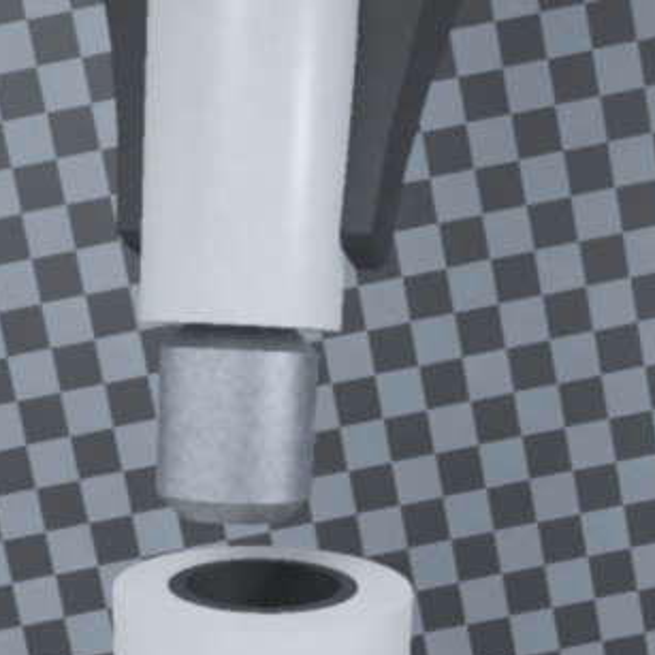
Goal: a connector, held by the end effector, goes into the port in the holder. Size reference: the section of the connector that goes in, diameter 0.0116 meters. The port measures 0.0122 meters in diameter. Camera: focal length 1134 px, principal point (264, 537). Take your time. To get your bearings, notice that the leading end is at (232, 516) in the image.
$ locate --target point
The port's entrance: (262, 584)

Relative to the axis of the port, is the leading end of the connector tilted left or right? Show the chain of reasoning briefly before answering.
Leading end at (232, 516)
30 mm back along its center line: (249, 96)
If it were straight, that would be at (237, 89)
The difference has a component of 11.9 px right
At about 14.38 px/mm, that's 11.9 / 14.38 = 0.8 mm
Its back end leans asin(0.8 / 30) = 2° that way, so its leading end points left
Final answer: left

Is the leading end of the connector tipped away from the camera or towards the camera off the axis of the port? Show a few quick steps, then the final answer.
If it were straight, the connector would be seen about 77° from end-on
It's seen about 82° from end-on
Its back end leans 82 - 77 = 5° away from the camera, so its leading end points towards the camera
Final answer: towards

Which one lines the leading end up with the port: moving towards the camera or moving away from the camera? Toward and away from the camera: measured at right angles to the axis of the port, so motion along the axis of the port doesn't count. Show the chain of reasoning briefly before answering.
Leading end at (232, 516), port at (262, 584)
Gap along the axis ≈ 5.8 mm
Pushed straight in, it lands at (231, 590)
Its miss has a component of 6.9 px towards the camera
Scale that way ≈ 3.77 px/mm
Offset = 6.9 / 3.77 = 1.8 mm
Final answer: away

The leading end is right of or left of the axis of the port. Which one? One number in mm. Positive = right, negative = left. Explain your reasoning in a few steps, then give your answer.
Leading end at (232, 516), port at (262, 584)
Gap along the axis ≈ 5.8 mm
Pushed straight in, it lands at (231, 590)
Its miss has a component of 31.0 px left
Scale that way ≈ 12.99 px/mm
Offset = 31.0 / 12.99 = 2.4 mm
Final answer: -2.4

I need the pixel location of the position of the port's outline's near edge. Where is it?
(263, 608)

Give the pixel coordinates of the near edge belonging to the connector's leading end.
(231, 524)

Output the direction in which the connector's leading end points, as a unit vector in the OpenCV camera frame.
[-0.04, 0.99, 0.16]

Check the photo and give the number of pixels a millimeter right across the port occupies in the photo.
12.9

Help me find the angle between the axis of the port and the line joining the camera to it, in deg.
73
